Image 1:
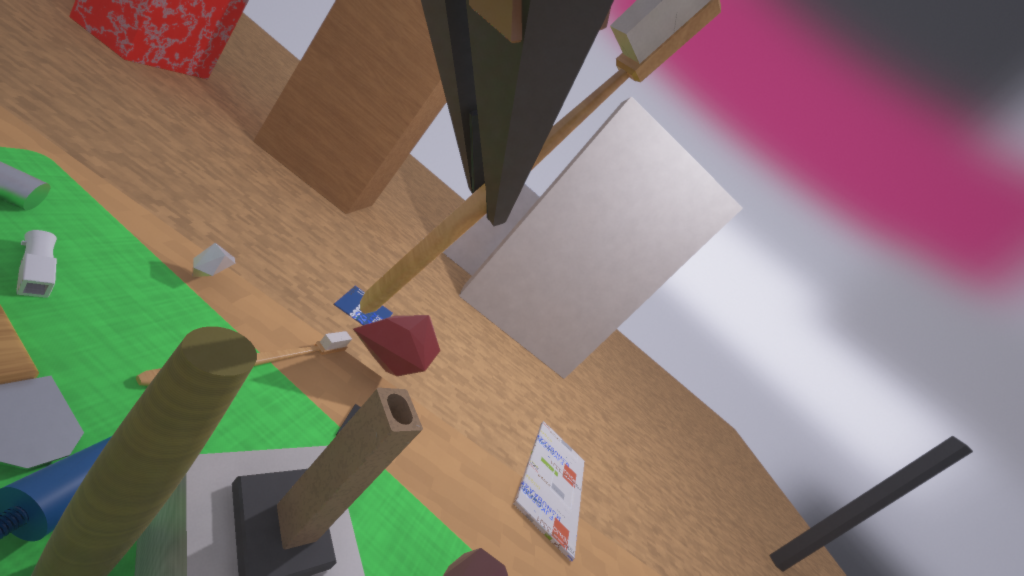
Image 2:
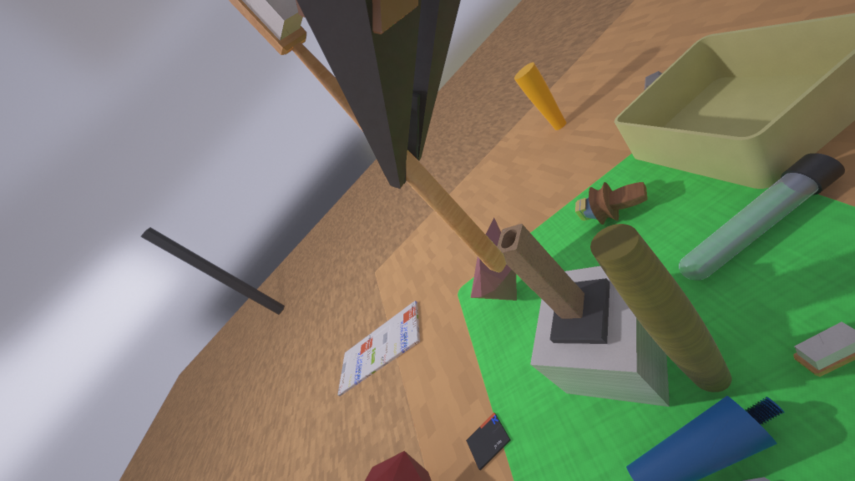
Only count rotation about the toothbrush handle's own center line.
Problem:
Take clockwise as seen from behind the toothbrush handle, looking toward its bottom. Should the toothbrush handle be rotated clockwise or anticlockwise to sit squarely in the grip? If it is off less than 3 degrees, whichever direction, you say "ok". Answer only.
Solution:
Anticlockwise

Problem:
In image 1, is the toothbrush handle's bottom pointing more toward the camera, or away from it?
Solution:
Away

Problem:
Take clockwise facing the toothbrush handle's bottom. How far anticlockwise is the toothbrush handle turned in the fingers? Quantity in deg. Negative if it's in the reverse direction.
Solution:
11.6

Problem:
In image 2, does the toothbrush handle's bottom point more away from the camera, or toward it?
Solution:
Away
